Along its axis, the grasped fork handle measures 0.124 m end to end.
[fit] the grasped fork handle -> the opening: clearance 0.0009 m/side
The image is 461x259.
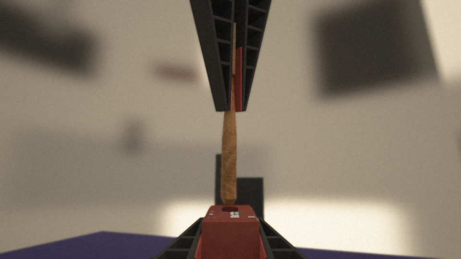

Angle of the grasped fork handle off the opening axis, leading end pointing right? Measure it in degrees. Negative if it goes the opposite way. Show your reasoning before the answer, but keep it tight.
Leading end at (228, 203)
50 mm back along its center line: (229, 128)
If it were straight, that would be at (228, 129)
The difference has a component of 1.1 px right
At about 1.44 px/mm, that's 1.1 / 1.44 = 0.8 mm
Its back end leans asin(0.8 / 50) = 1° that way, so its leading end points left
Answer: -1
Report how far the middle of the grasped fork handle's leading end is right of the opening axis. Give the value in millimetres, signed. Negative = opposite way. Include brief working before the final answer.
Leading end at (228, 203), opening at (229, 209)
Gap along the axis ≈ 2.3 mm
Pushed straight in, it lands at (228, 207)
Its miss has a component of 1.9 px left
Scale that way ≈ 1.55 px/mm
Offset = 1.9 / 1.55 = 1.2 mm
Answer: -1.2
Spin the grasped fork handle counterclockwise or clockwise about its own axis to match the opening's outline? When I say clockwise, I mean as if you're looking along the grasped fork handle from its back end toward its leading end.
clockwise
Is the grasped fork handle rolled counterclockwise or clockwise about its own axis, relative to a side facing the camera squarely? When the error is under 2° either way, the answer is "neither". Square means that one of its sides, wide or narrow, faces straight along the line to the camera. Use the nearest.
counterclockwise
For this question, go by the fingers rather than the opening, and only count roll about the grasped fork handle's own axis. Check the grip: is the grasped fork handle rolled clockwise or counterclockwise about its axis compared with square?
clockwise
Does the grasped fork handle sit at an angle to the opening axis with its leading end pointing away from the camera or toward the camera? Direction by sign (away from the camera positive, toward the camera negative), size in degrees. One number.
+1
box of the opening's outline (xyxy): [221, 206, 238, 211]
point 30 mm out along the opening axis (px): (229, 161)
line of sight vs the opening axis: 80°
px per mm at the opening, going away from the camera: 0.3
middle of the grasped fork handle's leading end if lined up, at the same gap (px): (229, 205)
